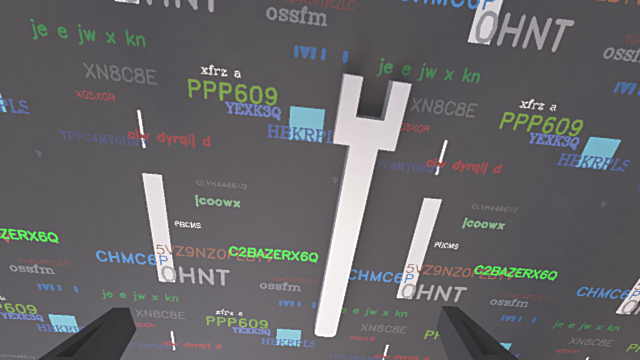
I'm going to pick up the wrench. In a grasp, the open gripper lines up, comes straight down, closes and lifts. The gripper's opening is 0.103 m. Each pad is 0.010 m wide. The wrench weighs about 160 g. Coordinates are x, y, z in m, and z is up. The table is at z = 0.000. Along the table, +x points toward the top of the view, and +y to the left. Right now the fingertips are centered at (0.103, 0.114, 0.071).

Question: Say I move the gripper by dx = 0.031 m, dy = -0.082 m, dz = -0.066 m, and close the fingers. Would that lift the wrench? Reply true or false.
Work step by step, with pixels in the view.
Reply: Open fingertips: (357, 162) and (560, 162)
Their height above the table: 0.005 m
Way in: a finger hits the wrench at (348, 154).
Answer: false

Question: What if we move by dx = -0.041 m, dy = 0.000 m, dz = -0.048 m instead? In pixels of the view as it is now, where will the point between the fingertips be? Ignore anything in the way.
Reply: (298, 297)

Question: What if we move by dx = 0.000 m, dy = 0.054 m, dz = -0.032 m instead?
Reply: (169, 256)
